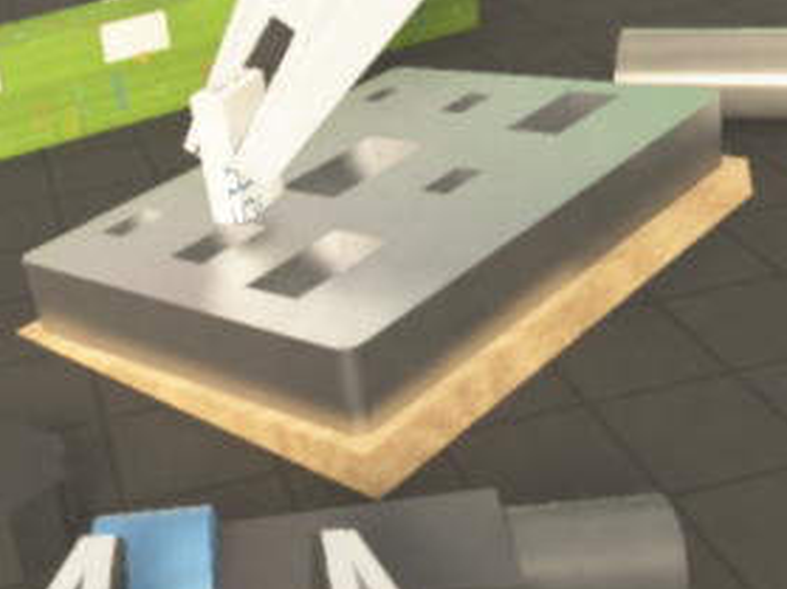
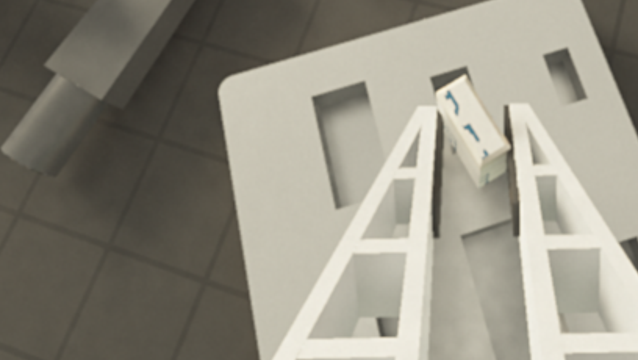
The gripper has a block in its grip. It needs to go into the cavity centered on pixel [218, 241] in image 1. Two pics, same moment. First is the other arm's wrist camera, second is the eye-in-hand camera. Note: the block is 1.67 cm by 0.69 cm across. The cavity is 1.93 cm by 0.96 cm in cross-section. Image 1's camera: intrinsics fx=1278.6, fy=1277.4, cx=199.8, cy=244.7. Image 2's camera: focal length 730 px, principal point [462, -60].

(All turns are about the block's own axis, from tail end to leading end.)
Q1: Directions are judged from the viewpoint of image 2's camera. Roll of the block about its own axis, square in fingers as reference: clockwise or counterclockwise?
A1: counterclockwise
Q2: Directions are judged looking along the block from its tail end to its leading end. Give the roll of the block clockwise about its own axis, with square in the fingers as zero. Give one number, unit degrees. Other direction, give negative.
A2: -30.2
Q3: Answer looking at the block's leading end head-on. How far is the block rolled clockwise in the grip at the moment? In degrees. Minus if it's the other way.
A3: 30.2
